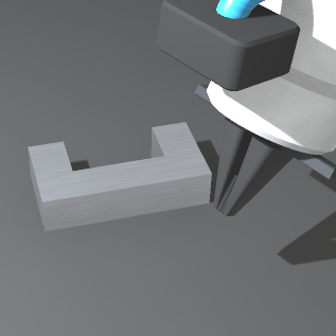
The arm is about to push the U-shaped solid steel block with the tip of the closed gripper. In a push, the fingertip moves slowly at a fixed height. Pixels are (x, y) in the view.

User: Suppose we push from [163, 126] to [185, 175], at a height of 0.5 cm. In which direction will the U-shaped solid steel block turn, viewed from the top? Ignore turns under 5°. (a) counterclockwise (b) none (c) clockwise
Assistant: c
